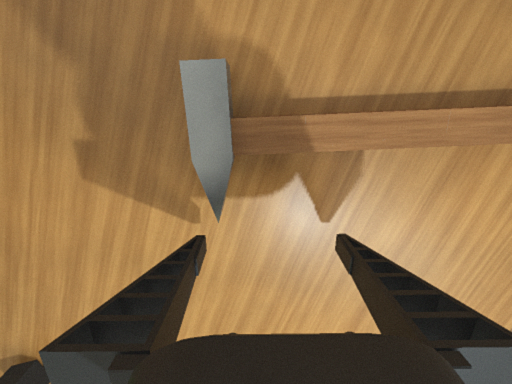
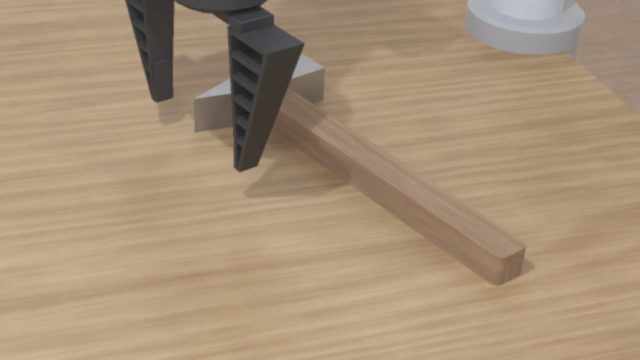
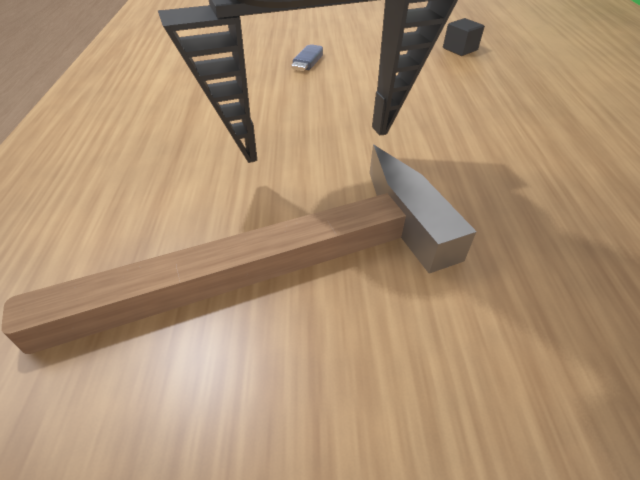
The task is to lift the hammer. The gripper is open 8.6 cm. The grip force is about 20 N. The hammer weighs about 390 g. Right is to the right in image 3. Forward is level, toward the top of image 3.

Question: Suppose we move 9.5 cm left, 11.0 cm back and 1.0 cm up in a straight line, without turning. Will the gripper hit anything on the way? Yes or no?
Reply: No
